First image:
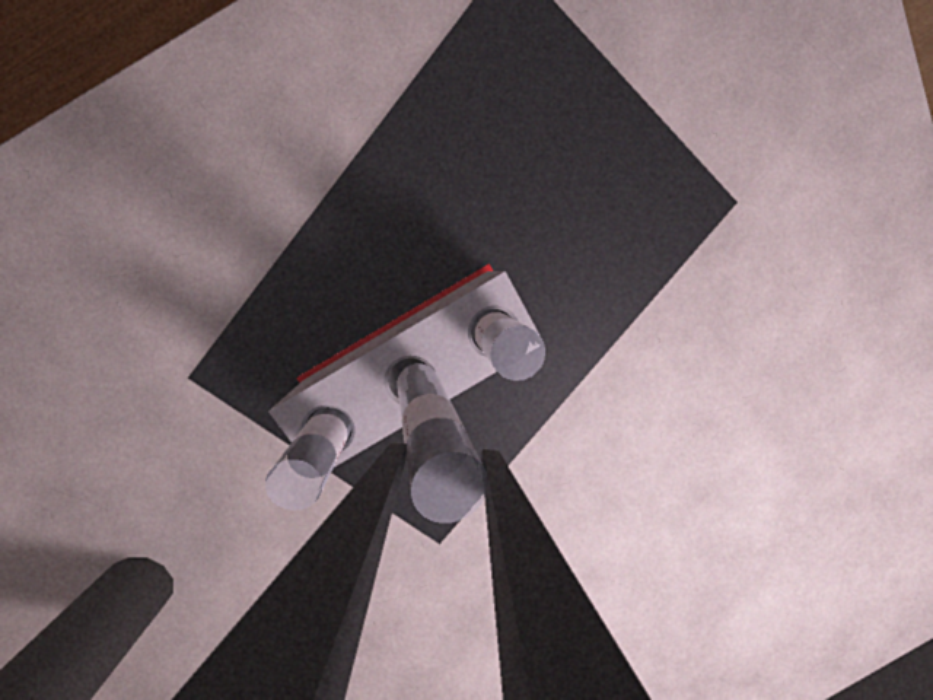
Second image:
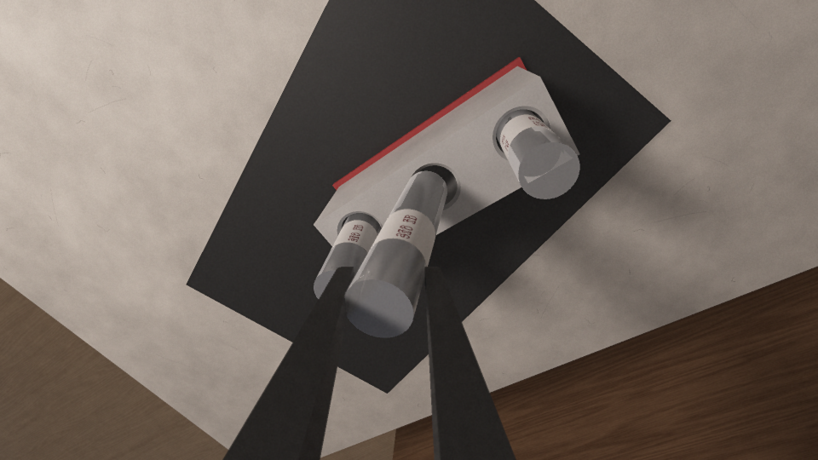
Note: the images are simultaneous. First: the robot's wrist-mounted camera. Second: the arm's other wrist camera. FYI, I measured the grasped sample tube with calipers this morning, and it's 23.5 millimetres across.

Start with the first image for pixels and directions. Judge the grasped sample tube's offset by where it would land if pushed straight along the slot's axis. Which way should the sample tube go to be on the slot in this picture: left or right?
left
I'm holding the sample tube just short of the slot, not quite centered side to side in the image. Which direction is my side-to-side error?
Rightward.
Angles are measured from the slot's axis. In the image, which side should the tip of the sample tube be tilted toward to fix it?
Right
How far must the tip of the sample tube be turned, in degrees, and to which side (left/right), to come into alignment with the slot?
6 degrees, right
